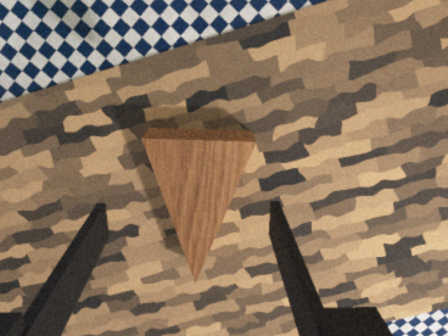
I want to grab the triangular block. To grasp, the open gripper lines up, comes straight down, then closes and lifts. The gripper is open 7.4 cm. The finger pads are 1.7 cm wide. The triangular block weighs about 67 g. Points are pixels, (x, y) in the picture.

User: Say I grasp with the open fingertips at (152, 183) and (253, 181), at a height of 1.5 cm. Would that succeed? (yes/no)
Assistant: yes
